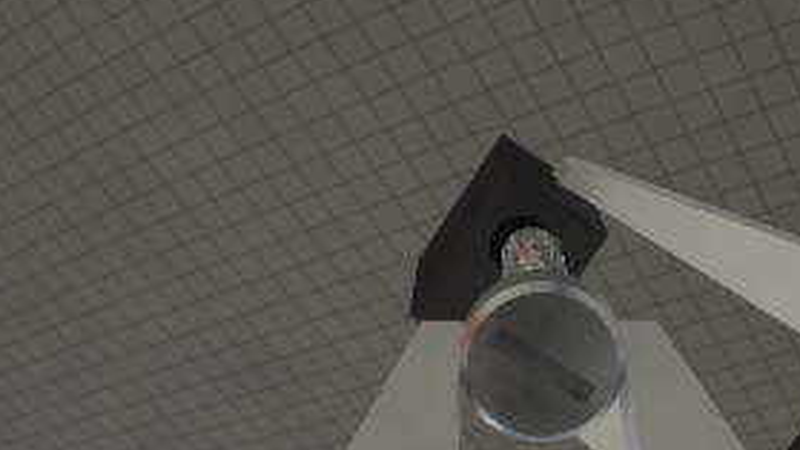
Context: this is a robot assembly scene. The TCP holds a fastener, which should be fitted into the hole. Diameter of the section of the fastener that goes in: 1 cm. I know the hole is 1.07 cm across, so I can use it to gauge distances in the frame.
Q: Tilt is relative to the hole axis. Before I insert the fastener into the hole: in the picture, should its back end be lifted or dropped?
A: Dropped
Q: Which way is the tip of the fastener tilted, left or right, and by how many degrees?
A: Right, 2 degrees
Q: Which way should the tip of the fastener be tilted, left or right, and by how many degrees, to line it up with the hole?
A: Left, 2 degrees
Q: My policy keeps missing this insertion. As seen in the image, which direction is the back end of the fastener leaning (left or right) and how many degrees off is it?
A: Left, 2 degrees
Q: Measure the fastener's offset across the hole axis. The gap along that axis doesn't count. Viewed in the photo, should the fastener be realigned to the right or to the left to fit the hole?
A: Left
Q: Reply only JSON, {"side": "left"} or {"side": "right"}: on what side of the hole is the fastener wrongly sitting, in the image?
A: {"side": "right"}
